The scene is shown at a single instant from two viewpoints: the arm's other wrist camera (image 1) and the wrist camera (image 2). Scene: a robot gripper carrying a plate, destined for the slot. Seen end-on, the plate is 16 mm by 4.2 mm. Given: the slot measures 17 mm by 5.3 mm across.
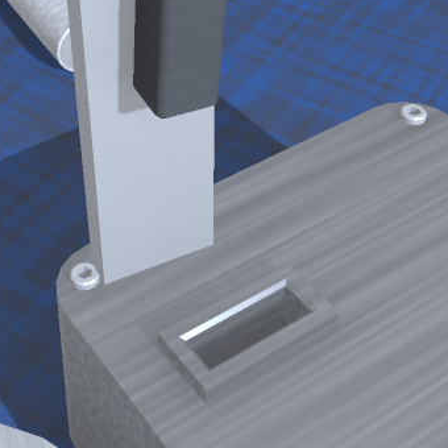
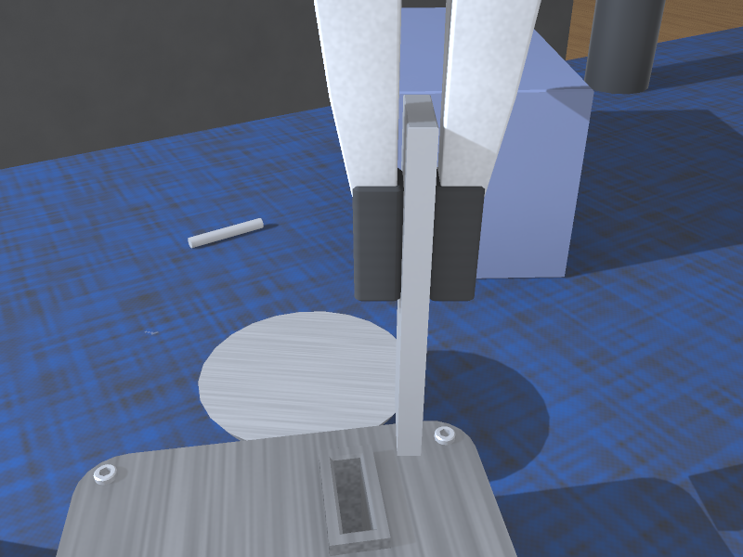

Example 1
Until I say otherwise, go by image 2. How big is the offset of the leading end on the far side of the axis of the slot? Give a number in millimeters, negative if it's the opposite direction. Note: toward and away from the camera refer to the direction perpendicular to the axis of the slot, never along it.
9
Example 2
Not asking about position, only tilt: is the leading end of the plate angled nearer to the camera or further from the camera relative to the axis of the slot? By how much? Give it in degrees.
Nearer, 1 degree
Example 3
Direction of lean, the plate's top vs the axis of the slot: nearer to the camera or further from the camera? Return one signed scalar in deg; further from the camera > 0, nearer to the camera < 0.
1
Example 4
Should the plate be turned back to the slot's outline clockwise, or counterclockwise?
counterclockwise
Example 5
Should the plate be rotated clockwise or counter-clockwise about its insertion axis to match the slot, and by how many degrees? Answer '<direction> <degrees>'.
counter-clockwise 9
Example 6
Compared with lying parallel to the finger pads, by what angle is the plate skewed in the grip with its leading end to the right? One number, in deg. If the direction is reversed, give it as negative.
0
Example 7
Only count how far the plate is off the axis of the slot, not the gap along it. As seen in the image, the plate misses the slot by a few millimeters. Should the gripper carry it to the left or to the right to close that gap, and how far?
To the left, 10 mm
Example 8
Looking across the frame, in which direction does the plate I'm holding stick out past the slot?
To the right.
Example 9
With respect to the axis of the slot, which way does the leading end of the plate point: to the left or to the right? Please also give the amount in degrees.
Left, 1 degree
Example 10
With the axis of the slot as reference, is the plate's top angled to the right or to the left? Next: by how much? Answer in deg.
Right, 1 degree
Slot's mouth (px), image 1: (249, 322)
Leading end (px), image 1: (153, 254)
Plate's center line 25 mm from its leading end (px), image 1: (146, 108)
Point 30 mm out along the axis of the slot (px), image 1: (262, 153)
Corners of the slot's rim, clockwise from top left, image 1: (185, 337), (285, 282), (311, 308), (209, 366)
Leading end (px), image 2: (407, 425)
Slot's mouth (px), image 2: (352, 491)
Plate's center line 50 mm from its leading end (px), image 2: (417, 178)
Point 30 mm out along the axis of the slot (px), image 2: (347, 361)
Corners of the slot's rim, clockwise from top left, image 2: (332, 458), (360, 455), (373, 527), (342, 531)
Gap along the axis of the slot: 7 mm
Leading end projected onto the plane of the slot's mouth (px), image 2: (406, 453)
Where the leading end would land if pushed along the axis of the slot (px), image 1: (153, 290)
